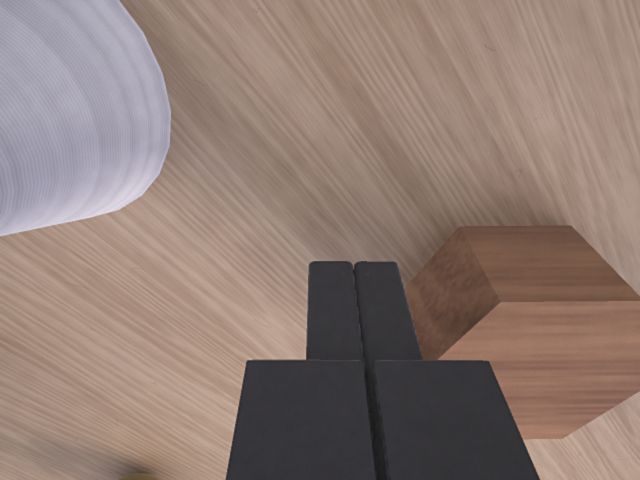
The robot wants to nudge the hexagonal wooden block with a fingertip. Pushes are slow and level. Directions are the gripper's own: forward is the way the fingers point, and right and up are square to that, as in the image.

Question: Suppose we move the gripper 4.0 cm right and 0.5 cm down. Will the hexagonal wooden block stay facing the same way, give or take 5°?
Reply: No.
